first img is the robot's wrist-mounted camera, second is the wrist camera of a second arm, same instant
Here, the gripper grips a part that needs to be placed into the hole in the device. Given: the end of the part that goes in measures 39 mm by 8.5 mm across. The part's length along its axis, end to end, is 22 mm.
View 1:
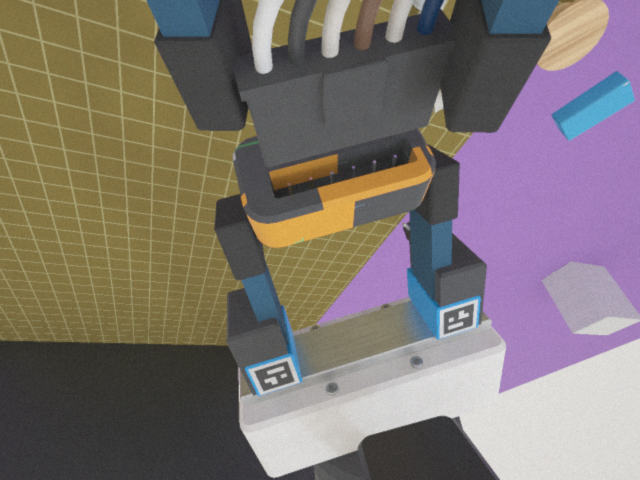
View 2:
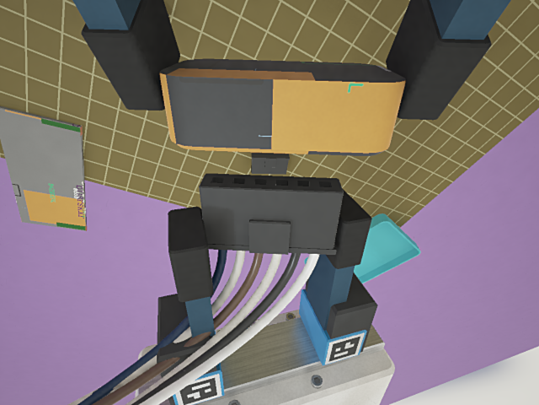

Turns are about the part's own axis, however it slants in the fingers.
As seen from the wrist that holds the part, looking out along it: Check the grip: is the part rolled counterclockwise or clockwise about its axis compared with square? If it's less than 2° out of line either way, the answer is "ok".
Counterclockwise
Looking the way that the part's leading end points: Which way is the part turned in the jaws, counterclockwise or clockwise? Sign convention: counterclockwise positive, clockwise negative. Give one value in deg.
19
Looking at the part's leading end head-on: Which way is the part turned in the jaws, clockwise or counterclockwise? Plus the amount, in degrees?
19° clockwise
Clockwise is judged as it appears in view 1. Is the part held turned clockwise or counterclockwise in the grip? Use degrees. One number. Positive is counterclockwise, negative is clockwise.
19
